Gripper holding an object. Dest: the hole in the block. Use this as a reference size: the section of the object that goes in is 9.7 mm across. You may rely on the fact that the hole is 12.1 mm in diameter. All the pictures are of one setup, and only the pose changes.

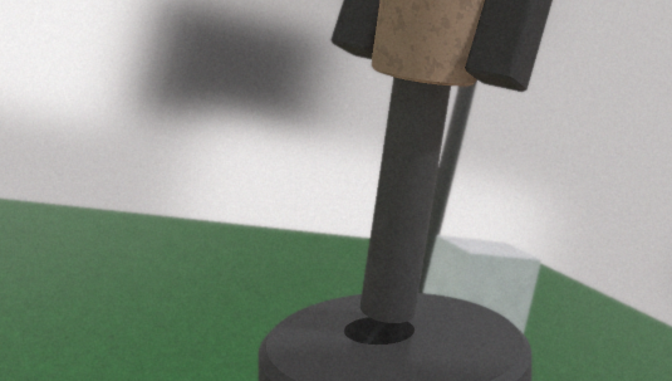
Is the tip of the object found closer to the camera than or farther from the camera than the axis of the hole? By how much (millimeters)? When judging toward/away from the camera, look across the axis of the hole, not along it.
farther, 1.9 mm

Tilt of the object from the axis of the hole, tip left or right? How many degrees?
left, 8 deg

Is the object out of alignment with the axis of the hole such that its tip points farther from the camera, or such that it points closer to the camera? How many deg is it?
farther, 6 deg
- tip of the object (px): x=387, y=309

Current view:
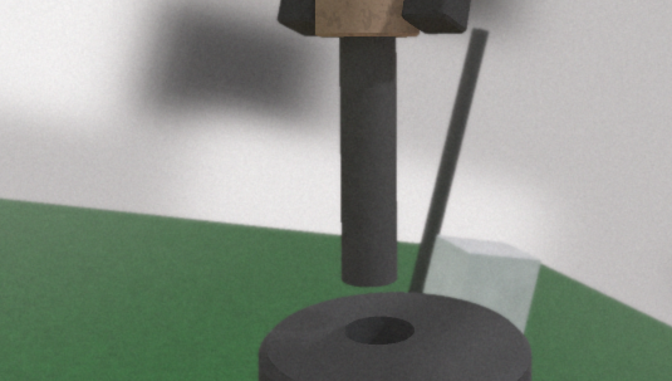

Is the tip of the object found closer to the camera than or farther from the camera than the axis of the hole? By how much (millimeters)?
farther, 1.2 mm

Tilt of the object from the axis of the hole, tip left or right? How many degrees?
0 deg

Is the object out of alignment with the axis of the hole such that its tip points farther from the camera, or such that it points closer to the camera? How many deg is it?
0 deg
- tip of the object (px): x=369, y=277

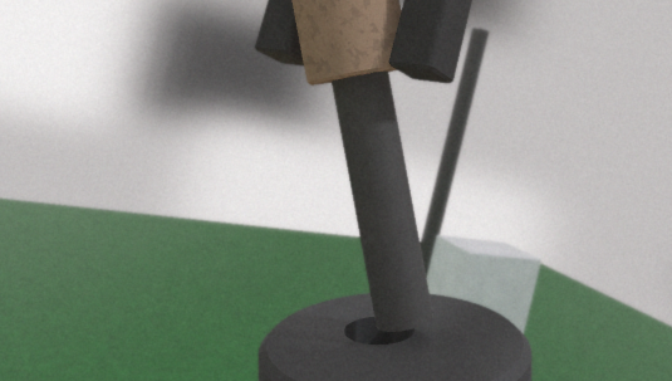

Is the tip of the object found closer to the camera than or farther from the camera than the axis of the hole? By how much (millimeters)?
closer, 3.3 mm

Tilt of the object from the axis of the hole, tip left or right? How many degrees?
right, 10 deg

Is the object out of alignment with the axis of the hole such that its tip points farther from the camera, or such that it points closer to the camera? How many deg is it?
closer, 4 deg
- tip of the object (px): x=404, y=320

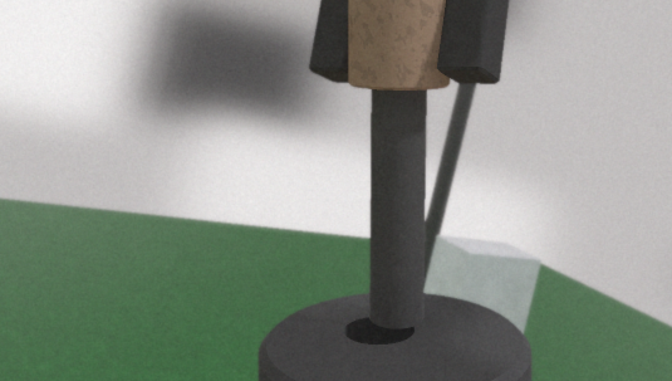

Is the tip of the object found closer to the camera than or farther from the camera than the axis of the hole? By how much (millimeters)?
farther, 4.8 mm

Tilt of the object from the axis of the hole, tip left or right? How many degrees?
left, 1 deg

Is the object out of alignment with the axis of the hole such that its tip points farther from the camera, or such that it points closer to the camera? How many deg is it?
farther, 2 deg
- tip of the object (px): x=396, y=317

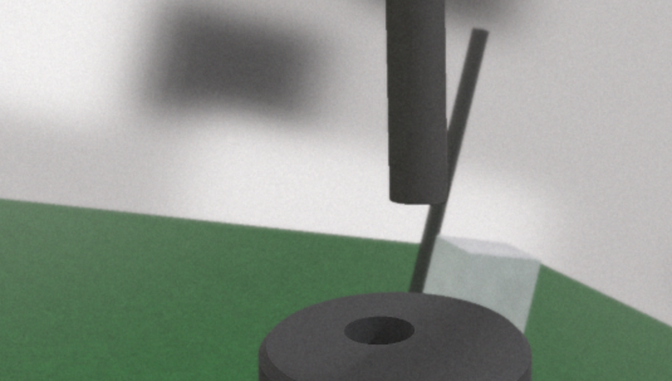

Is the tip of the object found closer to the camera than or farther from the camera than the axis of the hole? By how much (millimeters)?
closer, 3.3 mm

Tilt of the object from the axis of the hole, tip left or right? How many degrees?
right, 1 deg

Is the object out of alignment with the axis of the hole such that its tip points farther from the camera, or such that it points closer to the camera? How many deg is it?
0 deg
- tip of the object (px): x=418, y=198

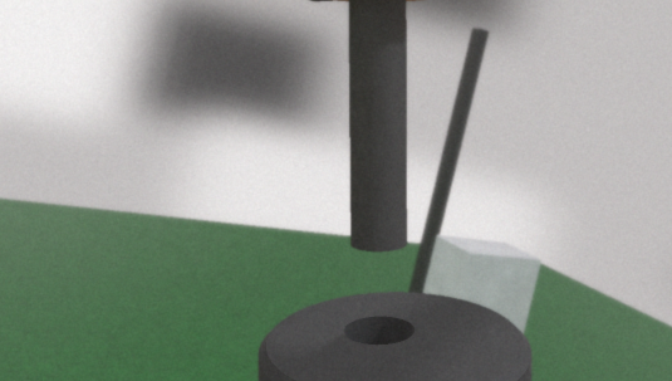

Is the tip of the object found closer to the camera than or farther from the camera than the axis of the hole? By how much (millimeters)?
0.0 mm

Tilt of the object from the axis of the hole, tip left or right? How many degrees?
0 deg

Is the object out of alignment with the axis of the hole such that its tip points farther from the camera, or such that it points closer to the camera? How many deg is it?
0 deg
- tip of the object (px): x=378, y=243

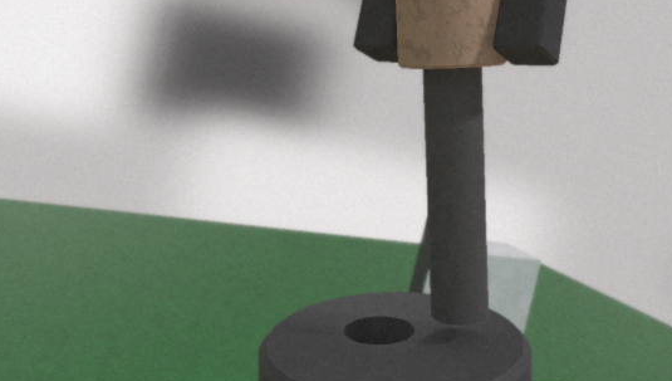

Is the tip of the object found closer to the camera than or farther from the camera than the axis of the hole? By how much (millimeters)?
closer, 2.3 mm

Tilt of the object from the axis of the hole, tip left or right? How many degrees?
right, 2 deg

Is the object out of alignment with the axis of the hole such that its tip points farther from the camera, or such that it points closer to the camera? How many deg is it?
farther, 1 deg
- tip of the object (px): x=459, y=313

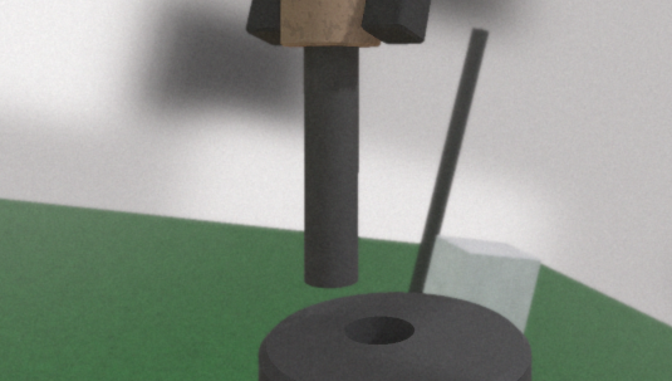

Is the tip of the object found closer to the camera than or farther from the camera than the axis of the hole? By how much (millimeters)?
farther, 5.5 mm

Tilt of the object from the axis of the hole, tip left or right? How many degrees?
left, 1 deg

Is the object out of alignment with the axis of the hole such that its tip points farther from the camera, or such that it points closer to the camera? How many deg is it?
closer, 1 deg
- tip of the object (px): x=331, y=279
